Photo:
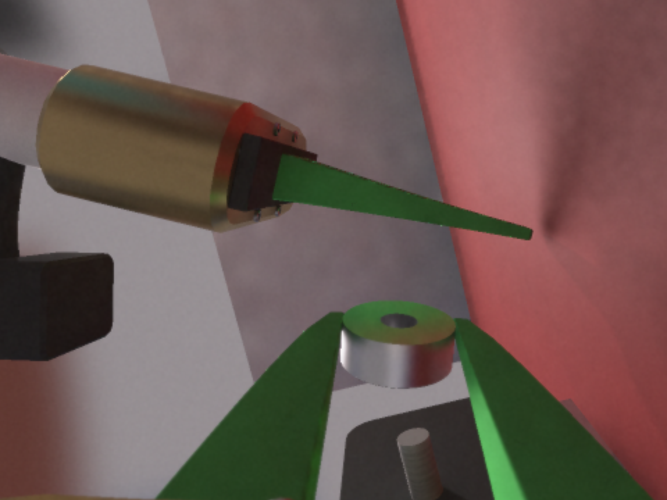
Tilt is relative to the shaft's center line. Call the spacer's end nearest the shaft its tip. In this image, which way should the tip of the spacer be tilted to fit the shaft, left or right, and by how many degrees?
Right, 16 degrees

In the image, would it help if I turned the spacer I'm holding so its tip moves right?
Yes

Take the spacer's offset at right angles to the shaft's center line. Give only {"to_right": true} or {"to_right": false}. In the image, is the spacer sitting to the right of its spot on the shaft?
{"to_right": true}

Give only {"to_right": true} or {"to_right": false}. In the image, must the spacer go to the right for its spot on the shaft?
{"to_right": false}

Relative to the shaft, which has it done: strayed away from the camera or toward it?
toward

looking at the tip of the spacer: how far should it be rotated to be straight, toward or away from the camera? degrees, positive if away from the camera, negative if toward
-7°
